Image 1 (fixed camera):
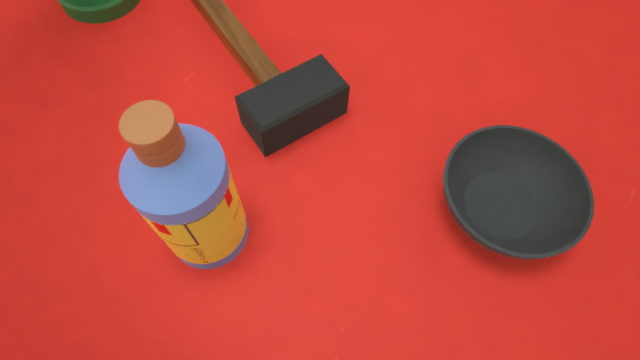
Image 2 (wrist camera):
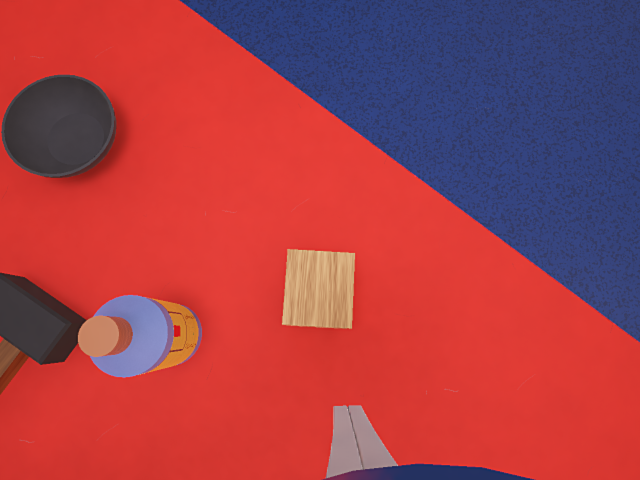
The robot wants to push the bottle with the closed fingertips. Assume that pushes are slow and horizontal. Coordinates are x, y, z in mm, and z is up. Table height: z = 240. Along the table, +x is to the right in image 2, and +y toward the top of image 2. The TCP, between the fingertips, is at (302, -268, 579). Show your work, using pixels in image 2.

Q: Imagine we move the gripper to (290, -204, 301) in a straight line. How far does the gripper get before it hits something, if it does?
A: Path of the gripper's tip: (347, 417) to (309, 287)
Height above the table: 339 mm to 61 mm
After 265 mm, a finger hits the block at (307, 294).
Answer: About 265 mm
